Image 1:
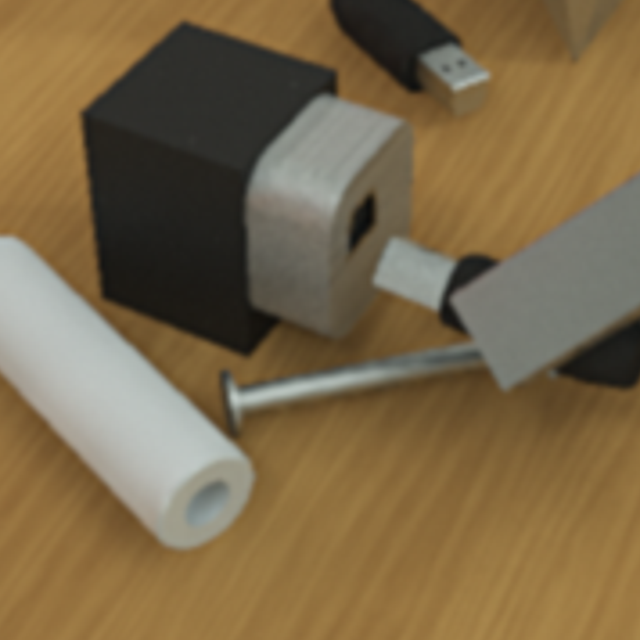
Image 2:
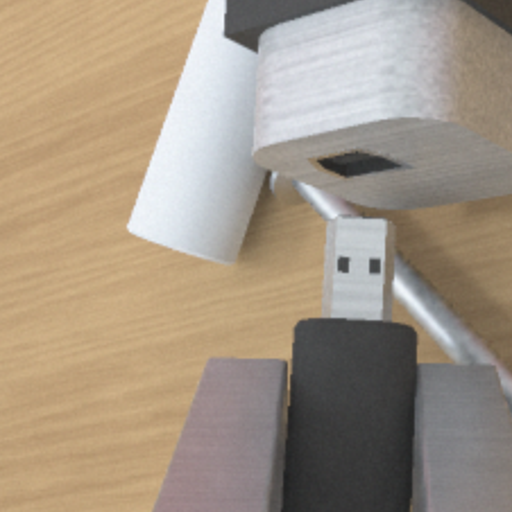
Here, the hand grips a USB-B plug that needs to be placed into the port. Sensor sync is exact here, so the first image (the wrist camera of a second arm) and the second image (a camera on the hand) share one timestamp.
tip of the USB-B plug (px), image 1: [389, 260]
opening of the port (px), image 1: [362, 220]
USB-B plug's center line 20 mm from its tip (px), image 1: [507, 307]
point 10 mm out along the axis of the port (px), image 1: [420, 242]
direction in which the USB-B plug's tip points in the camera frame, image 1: [-0.84, -0.36, 0.40]
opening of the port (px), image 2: [356, 163]
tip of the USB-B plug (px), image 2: [361, 223]
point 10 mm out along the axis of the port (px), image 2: [354, 248]
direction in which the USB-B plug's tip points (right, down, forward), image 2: [0.06, -0.95, 0.31]
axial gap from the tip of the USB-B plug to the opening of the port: 6 mm
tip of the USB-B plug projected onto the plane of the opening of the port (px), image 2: [362, 175]
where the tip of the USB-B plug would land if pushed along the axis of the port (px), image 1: [355, 247]
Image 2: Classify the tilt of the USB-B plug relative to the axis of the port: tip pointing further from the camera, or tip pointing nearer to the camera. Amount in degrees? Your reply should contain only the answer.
1 degree nearer
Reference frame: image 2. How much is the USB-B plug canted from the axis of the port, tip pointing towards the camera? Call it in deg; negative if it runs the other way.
1
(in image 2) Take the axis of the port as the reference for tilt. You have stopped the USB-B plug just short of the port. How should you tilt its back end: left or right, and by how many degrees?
Right, 2°
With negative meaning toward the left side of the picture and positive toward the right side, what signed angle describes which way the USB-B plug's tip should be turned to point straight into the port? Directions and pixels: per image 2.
-2°
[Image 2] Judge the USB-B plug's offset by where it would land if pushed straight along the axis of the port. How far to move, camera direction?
4 mm toward the camera.
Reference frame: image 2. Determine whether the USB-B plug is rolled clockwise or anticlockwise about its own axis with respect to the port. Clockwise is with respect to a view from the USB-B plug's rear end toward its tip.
clockwise
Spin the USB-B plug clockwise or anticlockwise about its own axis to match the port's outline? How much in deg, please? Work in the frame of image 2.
37 degrees anticlockwise
